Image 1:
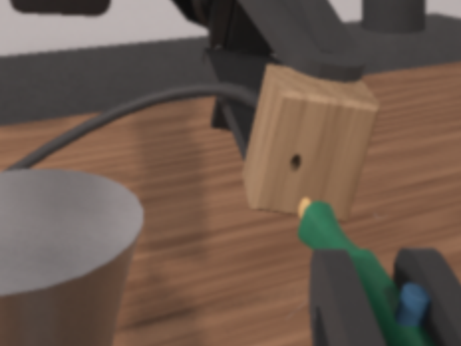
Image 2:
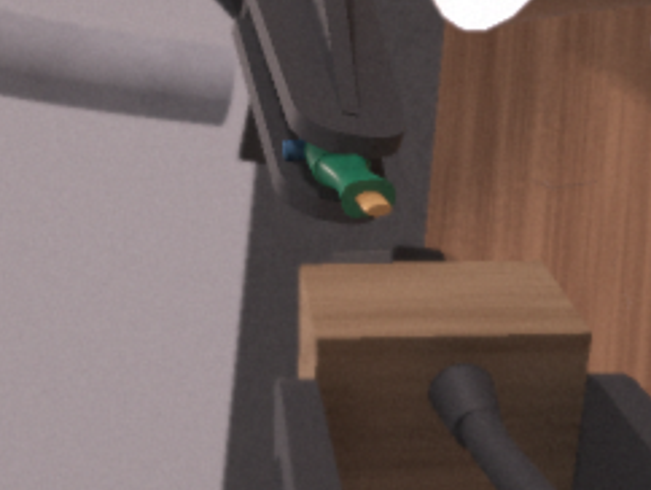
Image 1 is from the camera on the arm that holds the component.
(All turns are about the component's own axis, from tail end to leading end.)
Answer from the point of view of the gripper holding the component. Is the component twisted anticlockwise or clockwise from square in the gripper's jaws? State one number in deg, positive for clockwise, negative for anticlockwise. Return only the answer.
+15
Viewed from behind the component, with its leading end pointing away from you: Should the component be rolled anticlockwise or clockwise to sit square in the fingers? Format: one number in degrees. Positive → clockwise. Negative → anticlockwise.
-15
